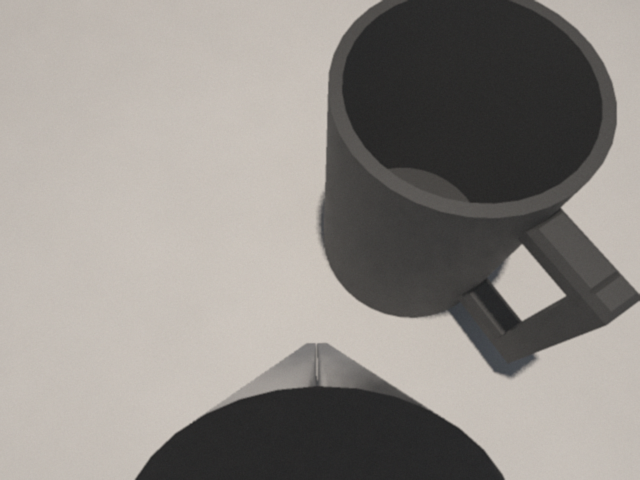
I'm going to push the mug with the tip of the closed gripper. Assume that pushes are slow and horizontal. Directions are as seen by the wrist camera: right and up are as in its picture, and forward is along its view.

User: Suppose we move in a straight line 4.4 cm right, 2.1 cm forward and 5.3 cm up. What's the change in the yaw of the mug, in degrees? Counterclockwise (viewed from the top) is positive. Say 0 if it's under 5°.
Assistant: 0

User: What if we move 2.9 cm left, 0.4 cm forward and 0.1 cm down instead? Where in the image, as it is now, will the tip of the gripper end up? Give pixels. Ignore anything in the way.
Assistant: (211, 351)

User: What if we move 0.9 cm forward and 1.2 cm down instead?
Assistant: (316, 387)

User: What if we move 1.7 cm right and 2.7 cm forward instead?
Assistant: (368, 333)

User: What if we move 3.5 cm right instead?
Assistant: (447, 353)
